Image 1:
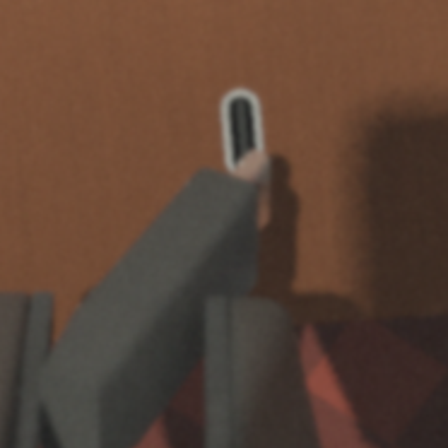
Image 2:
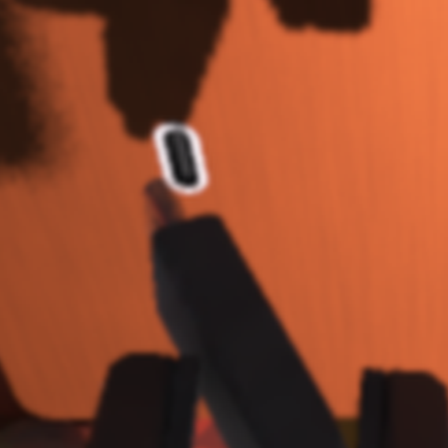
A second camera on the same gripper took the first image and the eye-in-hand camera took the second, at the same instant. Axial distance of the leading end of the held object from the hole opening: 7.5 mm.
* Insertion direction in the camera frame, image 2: [0.00, -0.87, 0.50]
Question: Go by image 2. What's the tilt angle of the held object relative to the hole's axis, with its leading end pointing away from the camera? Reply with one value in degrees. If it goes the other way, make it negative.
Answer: 10
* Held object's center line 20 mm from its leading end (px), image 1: x=165, y=303
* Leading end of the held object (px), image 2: x=157, y=209
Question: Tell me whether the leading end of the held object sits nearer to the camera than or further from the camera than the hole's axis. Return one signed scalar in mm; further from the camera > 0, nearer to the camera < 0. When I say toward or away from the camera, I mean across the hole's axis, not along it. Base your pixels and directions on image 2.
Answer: -1.6
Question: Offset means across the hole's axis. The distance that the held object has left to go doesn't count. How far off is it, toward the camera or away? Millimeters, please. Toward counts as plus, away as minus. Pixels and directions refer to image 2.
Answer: +1.6 mm
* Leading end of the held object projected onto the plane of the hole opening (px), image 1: x=256, y=150
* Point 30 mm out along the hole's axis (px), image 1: x=252, y=296
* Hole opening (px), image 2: x=181, y=158
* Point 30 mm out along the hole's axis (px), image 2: x=152, y=434
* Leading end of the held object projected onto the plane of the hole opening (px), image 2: x=164, y=145
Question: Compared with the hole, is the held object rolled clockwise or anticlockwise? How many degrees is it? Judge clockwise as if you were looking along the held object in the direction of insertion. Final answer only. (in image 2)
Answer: 7° clockwise
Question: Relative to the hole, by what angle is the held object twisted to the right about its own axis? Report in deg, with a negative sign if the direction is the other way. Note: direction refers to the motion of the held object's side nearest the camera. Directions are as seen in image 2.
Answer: 7
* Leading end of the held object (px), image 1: x=259, y=185
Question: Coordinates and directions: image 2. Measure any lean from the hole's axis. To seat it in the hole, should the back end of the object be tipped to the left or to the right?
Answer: left
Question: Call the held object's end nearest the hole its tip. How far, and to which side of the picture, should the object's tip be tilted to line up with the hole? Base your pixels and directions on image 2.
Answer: 26° to the right
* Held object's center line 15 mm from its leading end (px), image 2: x=221, y=326
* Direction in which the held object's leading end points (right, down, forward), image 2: [-0.45, -0.74, 0.49]
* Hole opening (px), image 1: x=242, y=133
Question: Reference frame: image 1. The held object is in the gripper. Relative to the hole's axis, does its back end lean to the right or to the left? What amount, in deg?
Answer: 27° left
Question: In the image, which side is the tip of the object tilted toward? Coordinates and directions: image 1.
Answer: Right
